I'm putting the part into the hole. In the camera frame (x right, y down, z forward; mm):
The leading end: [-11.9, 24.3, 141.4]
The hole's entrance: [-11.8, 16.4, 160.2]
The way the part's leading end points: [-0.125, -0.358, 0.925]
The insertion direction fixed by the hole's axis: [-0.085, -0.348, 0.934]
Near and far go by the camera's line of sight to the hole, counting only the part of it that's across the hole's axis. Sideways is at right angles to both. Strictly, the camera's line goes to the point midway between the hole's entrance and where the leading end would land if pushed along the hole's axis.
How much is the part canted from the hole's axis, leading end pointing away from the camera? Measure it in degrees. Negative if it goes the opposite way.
-1

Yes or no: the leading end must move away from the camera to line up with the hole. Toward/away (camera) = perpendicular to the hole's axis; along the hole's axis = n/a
no

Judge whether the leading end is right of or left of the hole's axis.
left

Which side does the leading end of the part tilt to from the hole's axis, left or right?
left
